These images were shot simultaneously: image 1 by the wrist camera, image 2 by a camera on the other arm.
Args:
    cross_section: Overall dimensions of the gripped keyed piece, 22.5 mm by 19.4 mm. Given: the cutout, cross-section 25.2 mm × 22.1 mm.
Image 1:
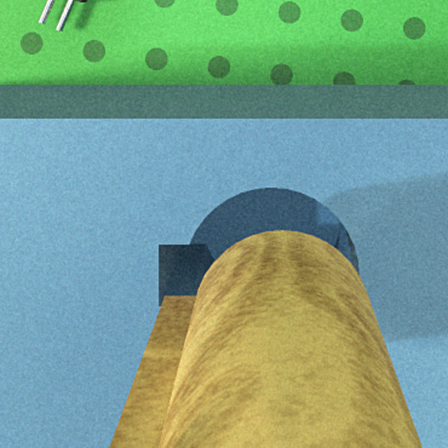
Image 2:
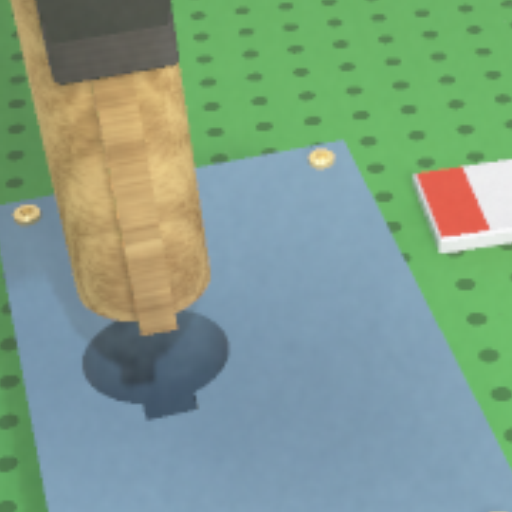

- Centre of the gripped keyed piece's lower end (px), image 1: (282, 317)
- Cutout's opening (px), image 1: (271, 275)
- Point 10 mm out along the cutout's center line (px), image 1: (271, 304)
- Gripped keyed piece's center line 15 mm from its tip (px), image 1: (285, 380)
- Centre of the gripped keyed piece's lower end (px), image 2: (144, 282)
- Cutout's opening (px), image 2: (156, 354)
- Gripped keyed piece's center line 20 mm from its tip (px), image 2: (122, 165)
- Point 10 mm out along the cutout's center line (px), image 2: (146, 302)
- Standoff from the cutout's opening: 12.9 mm
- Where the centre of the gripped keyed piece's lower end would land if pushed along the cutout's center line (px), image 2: (157, 349)
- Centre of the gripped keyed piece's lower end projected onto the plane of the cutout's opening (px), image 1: (280, 278)
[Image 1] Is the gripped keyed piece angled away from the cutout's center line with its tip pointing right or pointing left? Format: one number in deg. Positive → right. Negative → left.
0
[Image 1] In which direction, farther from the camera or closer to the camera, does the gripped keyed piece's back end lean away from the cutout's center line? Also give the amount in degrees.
0°
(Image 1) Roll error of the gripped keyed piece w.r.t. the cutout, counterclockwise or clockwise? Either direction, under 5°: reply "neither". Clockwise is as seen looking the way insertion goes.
neither
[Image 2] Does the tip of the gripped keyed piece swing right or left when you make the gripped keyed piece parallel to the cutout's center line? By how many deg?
0°
